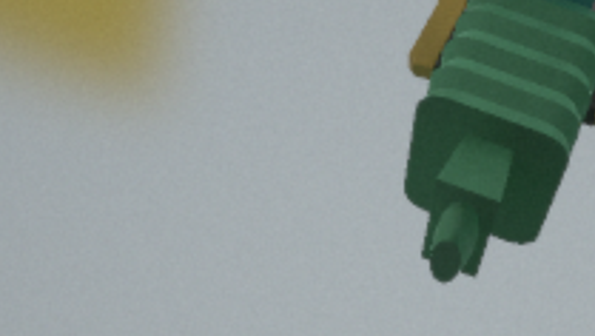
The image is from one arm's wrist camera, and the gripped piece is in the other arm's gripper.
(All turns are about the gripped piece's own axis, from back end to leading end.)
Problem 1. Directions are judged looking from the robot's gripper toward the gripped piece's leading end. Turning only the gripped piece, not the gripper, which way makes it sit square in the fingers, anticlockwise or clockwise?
clockwise
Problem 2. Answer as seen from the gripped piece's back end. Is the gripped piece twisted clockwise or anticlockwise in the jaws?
anticlockwise
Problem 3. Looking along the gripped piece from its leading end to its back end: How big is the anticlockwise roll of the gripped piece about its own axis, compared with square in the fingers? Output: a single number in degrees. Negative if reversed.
-6
